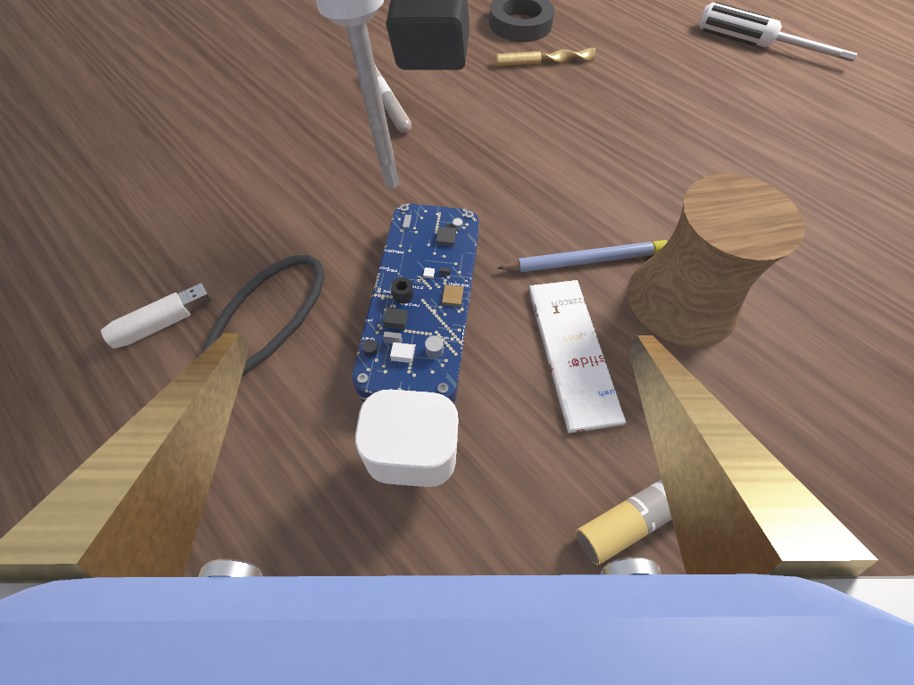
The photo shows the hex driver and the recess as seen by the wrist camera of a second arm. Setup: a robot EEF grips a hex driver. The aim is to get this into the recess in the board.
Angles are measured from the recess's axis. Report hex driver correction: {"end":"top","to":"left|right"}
{"end":"top","to":"right"}

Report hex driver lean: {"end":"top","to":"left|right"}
{"end":"top","to":"left"}

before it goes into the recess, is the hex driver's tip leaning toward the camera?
yes

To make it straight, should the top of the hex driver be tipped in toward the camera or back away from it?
It should be tipped 5 degrees in toward the camera.

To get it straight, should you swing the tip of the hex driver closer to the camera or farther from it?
farther

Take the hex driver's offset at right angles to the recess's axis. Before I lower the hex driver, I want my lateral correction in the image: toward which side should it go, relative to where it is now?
The left.
